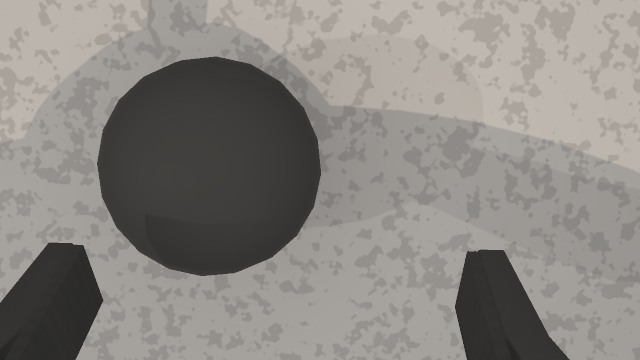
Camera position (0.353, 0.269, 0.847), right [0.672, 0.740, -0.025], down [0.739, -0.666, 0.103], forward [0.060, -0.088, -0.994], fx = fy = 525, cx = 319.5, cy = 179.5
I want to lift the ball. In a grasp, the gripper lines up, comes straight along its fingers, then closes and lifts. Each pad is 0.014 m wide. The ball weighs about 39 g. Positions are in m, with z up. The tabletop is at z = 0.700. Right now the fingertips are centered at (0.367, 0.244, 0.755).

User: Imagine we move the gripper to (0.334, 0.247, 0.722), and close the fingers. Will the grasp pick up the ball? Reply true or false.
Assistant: true

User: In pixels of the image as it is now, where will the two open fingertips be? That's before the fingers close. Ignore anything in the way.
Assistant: (72, 128) and (347, 131)

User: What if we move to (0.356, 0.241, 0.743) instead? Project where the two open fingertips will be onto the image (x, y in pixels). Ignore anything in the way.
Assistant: (78, 227) and (404, 232)

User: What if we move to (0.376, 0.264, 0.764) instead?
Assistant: (197, 252) and (608, 259)
